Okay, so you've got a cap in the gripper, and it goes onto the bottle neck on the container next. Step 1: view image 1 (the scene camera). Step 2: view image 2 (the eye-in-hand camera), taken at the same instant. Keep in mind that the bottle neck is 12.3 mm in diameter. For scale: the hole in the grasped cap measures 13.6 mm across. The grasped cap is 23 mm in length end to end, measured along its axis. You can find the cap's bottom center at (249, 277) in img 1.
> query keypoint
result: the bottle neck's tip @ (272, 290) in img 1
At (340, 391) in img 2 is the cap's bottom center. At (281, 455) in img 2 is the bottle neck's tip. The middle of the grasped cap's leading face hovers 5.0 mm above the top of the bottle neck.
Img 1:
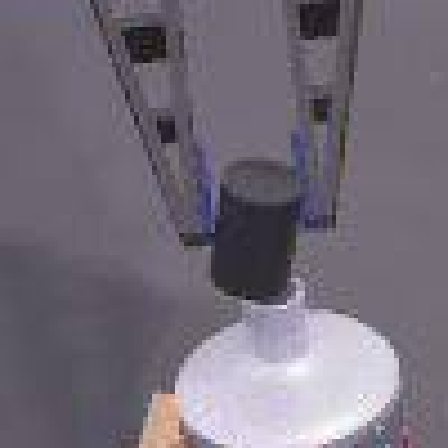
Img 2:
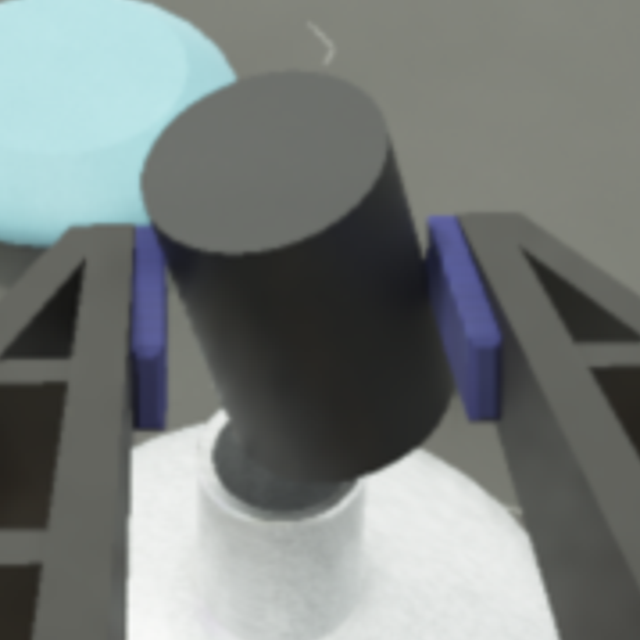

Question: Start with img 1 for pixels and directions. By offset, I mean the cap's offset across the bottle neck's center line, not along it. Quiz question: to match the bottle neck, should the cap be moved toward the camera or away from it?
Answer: Away from it

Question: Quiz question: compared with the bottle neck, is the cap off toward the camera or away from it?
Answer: Toward it

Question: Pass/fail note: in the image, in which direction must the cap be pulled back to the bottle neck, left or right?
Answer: Right

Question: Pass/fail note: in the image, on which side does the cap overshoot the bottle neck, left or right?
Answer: Left

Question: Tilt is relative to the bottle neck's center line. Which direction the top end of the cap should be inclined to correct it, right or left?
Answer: It should be inclined to the left.
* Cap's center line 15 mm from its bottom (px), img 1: (258, 215)
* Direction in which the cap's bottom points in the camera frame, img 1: [-0.13, 0.84, 0.53]
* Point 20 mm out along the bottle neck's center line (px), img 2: (284, 252)
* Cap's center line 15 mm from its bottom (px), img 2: (291, 244)
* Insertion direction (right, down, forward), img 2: [0.01, 0.79, 0.61]
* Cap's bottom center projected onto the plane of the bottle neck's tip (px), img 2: (339, 438)
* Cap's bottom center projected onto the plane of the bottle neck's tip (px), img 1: (252, 297)

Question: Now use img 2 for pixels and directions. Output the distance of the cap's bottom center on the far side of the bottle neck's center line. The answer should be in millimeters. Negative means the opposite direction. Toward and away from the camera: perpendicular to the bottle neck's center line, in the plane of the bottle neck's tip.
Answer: 1.7

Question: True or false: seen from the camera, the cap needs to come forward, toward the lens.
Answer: True
